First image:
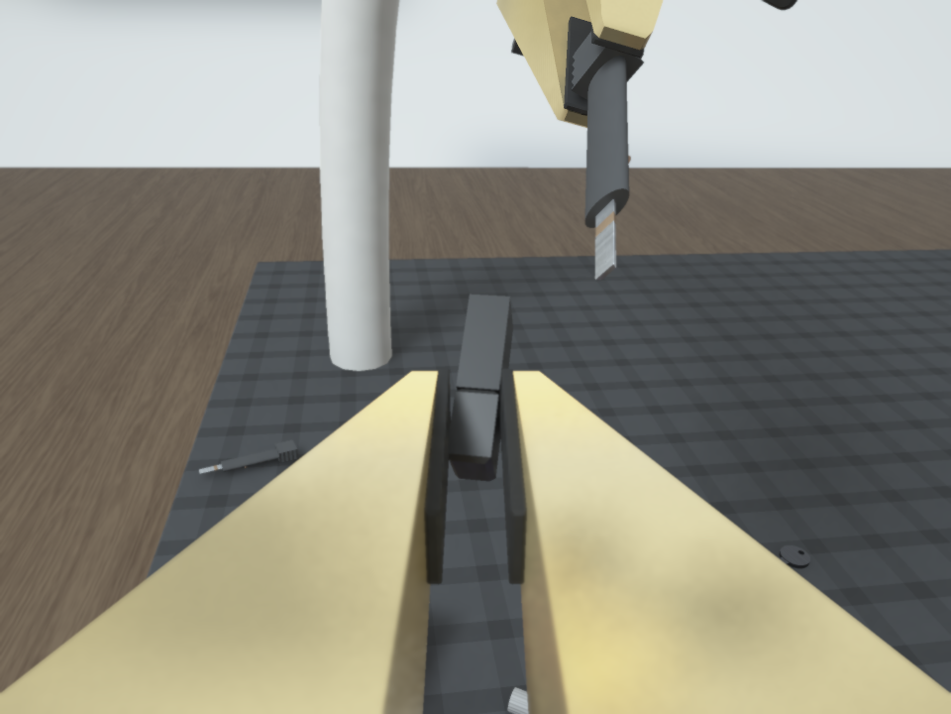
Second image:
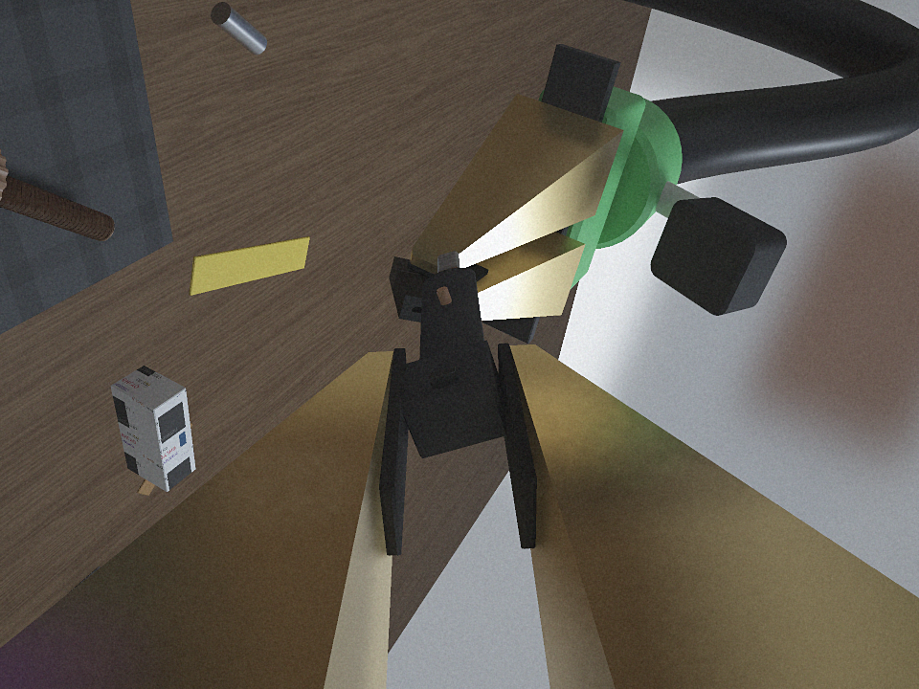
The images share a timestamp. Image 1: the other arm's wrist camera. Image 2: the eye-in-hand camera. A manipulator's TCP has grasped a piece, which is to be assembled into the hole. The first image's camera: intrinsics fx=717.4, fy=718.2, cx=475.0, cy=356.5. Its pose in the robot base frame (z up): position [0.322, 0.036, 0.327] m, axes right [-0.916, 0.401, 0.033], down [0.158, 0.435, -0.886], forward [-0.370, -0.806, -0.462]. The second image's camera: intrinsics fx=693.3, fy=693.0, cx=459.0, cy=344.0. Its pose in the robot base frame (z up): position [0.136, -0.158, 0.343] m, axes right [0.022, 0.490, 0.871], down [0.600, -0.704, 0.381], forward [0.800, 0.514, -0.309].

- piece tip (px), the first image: [606, 272]
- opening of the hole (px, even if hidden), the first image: [492, 311]
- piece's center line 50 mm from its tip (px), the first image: [606, 94]
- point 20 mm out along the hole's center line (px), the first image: [504, 216]
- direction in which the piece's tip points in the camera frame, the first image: [-0.10, 0.83, -0.56]
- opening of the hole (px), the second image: [422, 310]
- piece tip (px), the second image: [447, 254]
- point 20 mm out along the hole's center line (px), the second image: [434, 347]
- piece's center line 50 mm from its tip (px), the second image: [452, 357]
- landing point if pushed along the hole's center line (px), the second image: [441, 241]
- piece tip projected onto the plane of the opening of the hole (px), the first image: [603, 319]

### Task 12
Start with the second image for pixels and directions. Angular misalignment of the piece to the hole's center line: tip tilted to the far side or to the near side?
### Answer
far side

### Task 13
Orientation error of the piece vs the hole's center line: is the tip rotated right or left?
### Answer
right

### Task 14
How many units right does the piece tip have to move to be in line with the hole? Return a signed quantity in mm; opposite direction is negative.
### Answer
-10.6

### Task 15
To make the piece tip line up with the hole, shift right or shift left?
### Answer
left

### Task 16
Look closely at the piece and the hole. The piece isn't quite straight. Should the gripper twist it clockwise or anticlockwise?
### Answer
clockwise

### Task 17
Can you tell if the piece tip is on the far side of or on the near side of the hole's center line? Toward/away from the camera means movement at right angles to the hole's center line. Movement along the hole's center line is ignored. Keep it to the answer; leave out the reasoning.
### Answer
near side
